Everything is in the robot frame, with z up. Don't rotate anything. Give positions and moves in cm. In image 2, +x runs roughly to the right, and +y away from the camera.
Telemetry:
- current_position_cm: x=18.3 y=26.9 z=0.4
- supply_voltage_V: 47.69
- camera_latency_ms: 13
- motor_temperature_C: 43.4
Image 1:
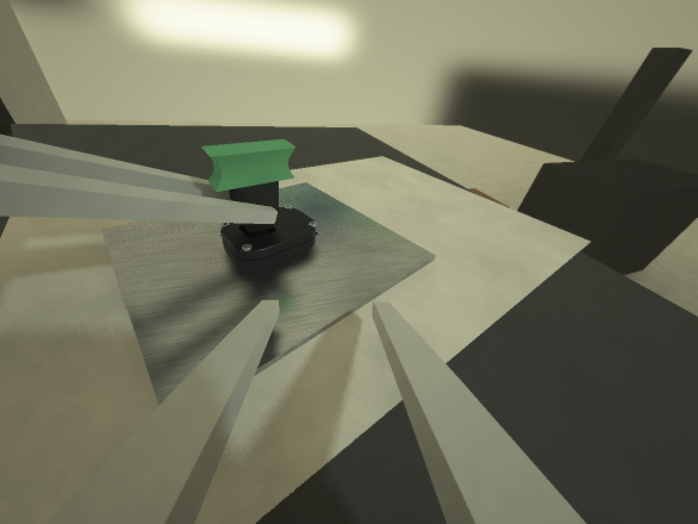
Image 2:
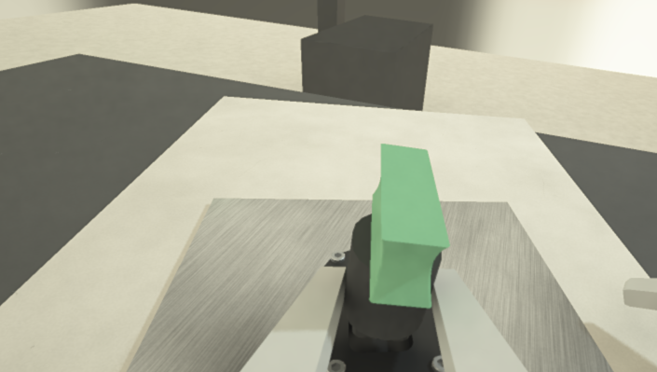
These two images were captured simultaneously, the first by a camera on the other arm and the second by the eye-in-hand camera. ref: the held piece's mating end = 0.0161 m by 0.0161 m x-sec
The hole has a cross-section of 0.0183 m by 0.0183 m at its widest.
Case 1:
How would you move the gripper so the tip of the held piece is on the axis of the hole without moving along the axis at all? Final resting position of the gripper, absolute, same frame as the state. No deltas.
x=18.3 y=26.9 z=0.4

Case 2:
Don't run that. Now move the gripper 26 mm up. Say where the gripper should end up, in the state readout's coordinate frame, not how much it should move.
x=18.3 y=26.9 z=3.0
